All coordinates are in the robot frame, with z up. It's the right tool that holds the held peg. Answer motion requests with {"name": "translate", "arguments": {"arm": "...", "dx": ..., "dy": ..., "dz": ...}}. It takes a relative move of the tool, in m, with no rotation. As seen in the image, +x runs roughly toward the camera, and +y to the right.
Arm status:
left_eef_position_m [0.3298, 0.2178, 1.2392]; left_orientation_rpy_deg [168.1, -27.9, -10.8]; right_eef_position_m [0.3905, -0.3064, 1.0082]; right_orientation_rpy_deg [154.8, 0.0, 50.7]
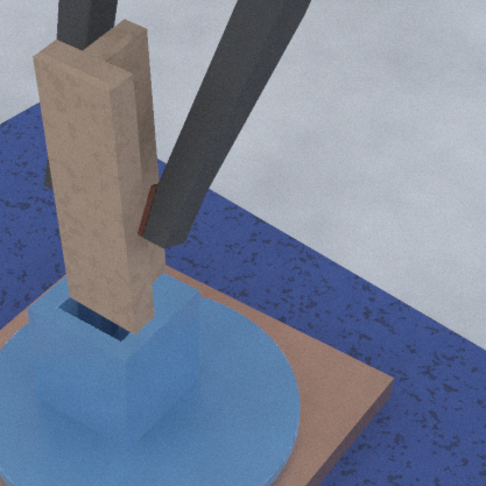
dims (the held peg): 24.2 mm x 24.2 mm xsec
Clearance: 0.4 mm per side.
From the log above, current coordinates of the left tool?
[0.3298, 0.2178, 1.2392]

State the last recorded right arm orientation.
[154.8, 0.0, 50.7]

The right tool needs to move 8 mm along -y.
{"name": "translate", "arguments": {"arm": "right", "dx": 0.0000, "dy": -0.0080, "dz": 0.0000}}
